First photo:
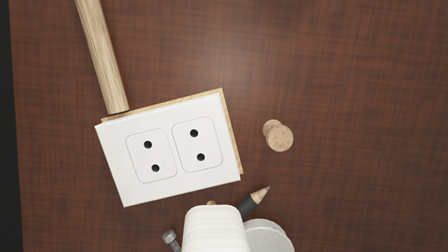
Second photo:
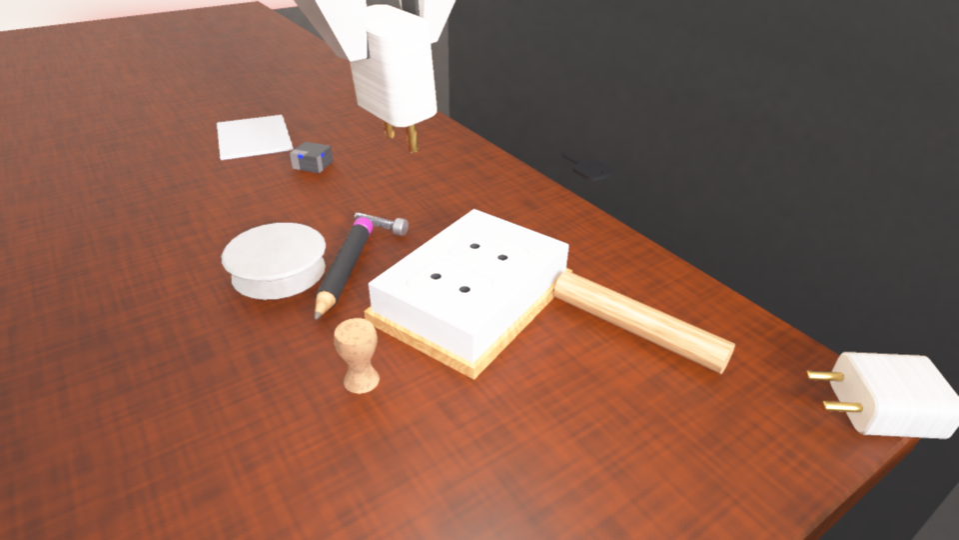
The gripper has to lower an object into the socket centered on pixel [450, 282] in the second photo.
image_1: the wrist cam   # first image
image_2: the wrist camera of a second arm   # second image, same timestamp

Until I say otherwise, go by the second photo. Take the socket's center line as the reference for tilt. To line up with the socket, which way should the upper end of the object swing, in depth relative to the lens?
Away from the lens
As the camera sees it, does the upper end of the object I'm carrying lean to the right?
No
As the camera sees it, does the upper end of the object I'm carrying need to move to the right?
Yes
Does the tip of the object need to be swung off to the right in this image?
No.
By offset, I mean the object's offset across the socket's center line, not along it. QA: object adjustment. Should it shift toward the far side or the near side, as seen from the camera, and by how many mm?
Near side, 4.8 mm
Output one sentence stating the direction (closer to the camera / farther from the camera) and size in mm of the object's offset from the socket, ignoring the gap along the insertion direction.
The object is 4.8 mm farther from the camera.
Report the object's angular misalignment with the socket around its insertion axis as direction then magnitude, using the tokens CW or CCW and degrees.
CW 15
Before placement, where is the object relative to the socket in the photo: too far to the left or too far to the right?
It's too far to the left.
